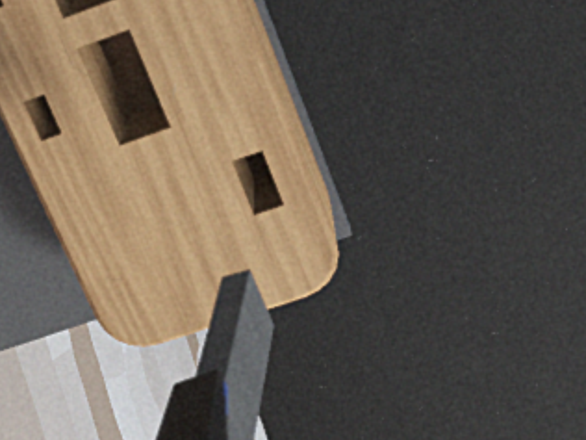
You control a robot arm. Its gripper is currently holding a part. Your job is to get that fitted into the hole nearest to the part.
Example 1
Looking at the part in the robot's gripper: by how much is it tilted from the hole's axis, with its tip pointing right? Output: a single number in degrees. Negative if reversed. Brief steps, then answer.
Tip at [248, 298]
20 mm back along its center line: [234, 362]
If it were straight, that would be at [247, 358]
The difference has a component of 13.3 px left
At about 5.96 px/mm, that's 13.3 / 5.96 = 2.2 mm
Its tail end leans asin(2.2 / 20) = 6° that way, so its tip points right
Final answer: 6
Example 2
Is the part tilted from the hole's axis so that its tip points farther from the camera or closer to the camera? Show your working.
Tip at [248, 298]
20 mm back along its center line: [234, 362]
If it were straight, that would be at [247, 358]
The difference has a component of 4.1 px farther from the camera
At about 5.19 px/mm, that's 4.1 / 5.19 = 0.8 mm
Its tail end leans asin(0.8 / 20) = 2° that way, so its tip points closer to the camera
Final answer: closer
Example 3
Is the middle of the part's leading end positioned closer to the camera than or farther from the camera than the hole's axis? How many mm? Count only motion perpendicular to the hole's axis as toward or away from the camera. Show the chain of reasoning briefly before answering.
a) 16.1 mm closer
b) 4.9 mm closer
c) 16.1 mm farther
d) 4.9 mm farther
Tip at [248, 298], hole at [258, 183]
Gap along the axis ≈ 41.9 mm
Pushed straight in, it lands at [249, 203]
Its miss has a component of 20.3 px farther from the camera
Scale that way ≈ 4.18 px/mm
Offset = 20.3 / 4.18 = 4.9 mm
Final answer: d
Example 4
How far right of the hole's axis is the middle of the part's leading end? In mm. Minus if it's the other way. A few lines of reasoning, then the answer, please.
Tip at [248, 298], hole at [258, 183]
Gap along the axis ≈ 41.9 mm
Pushed straight in, it lands at [249, 203]
Its miss has a component of 9.0 px left
Scale that way ≈ 4.56 px/mm
Offset = 9.0 / 4.56 = 2.0 mm
Final answer: -2.0
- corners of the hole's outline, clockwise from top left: [231, 161], [262, 150], [284, 205], [253, 215]
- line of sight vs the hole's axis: 24 degrees
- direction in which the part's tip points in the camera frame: [0.14, -0.35, 0.93]
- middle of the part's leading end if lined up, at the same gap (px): [259, 275]
